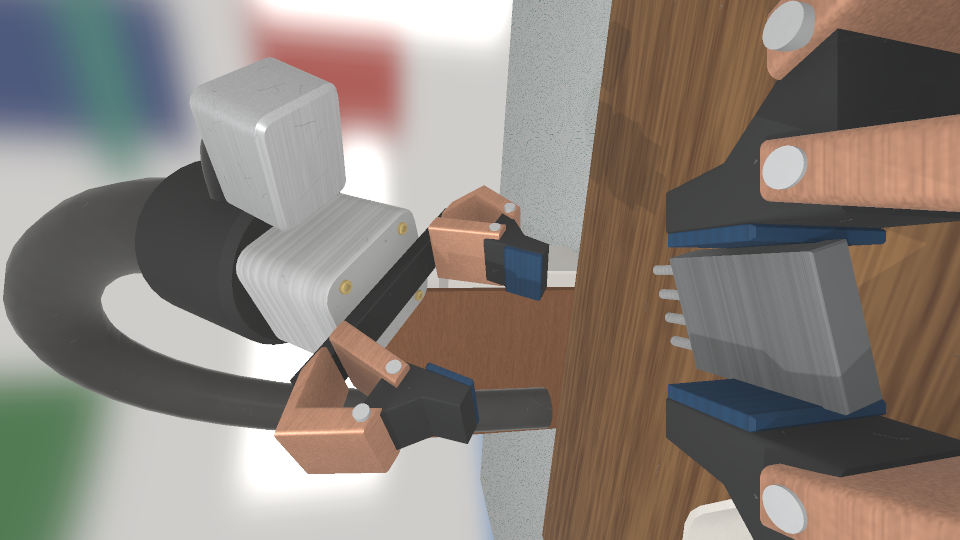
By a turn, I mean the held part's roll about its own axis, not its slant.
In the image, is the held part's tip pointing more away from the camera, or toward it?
Away
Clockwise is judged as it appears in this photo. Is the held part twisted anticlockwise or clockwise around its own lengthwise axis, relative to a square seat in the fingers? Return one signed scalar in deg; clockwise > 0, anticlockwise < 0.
-16
